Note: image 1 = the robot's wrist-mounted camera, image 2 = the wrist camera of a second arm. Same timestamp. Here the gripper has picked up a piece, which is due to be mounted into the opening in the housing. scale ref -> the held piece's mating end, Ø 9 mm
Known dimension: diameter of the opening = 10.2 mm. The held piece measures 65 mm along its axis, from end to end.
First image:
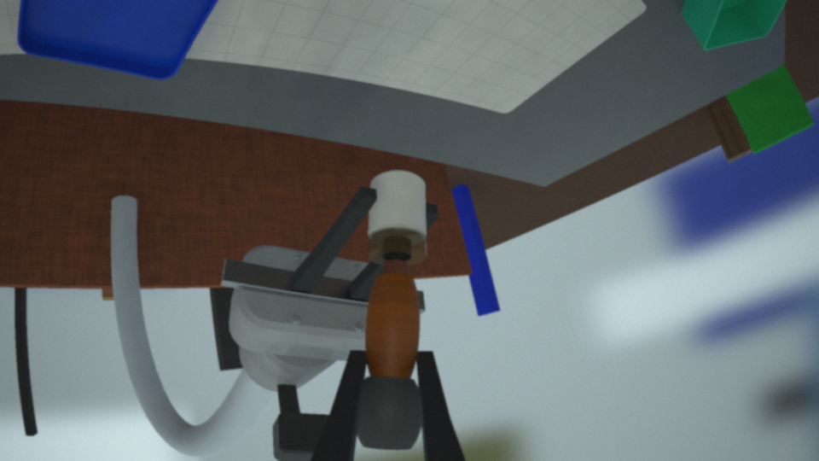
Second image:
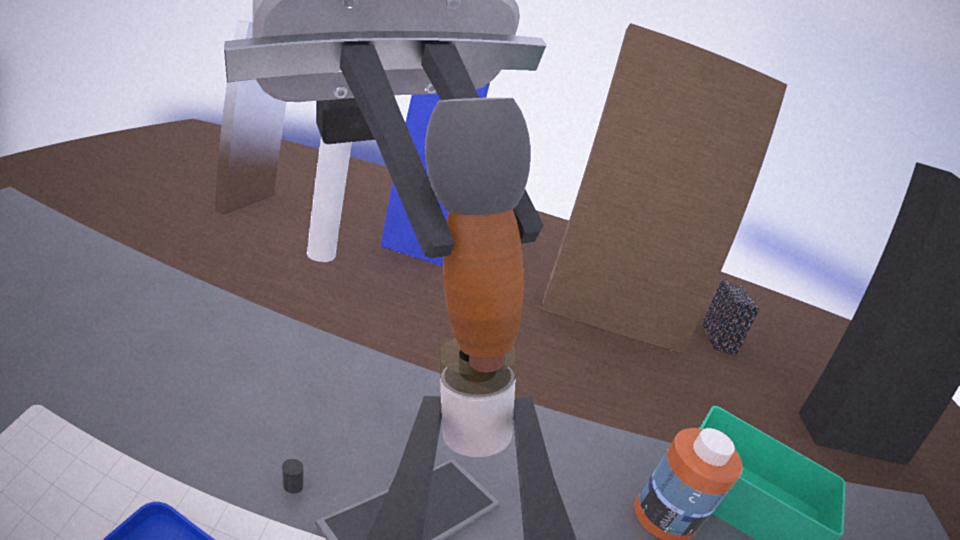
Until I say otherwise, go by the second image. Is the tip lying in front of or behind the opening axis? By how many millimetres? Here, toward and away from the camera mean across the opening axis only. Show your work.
The second image: tip at [487, 363], opening at [477, 353]
The first image: tip at [396, 263], opening at [396, 257]
Let g be the gap along the axis, d the offset away from the second image's camera, and s the offset to the right in the second image
s ≈ 2.4 mm
In the second image it looks -2.5 mm out along the axis: 0.84 g + 0.54 d - 0.01 s = -2.5
In the first image it looks 2.5 mm out along the axis: 0.94 g - 0.3 d + 0.15 s = 2.5
Solving: g = 0.5 mm, d = -5.4 mm
Answer: 5.4 mm in front
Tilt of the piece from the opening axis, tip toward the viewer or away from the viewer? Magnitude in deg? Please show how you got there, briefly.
If it were straight, the piece would be seen about 56° from end-on
It's seen about 57° from end-on
Its tail end leans 57 - 56 = 1° away from the viewer, so its tip points toward the viewer
Answer: 1 degree toward
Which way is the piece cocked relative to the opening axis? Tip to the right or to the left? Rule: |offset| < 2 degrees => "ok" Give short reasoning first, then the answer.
Tip at [487, 363]
50 mm back along its center line: [478, 169]
If it were straight, that would be at [489, 169]
The difference has a component of 10.9 px to the left
At about 4.56 px/mm, that's 10.9 / 4.56 = 2.4 mm
Its tail end leans asin(2.4 / 50) = 3° that way, so its tip points to the right
Answer: right
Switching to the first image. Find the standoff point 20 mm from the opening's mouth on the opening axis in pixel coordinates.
[396, 312]
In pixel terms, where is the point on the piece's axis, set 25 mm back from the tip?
[392, 331]
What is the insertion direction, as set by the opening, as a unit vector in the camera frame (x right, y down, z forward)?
[0.00, -0.92, 0.40]
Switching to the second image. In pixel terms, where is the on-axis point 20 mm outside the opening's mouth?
[478, 285]
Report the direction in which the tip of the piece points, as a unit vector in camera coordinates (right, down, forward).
[0.04, 0.93, 0.38]
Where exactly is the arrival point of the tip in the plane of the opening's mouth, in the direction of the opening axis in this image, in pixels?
[487, 364]
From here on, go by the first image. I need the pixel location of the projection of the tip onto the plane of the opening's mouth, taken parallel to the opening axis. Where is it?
[396, 262]
